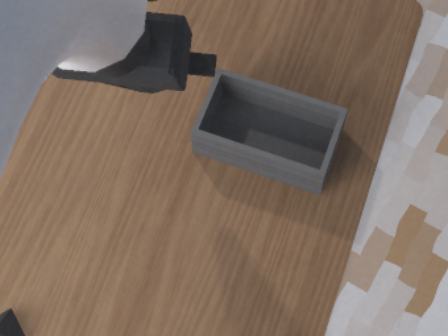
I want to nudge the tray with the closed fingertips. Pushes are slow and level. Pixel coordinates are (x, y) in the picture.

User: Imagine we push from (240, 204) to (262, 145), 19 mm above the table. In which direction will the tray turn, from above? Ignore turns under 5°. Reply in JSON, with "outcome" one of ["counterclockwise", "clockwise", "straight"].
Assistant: {"outcome": "straight"}
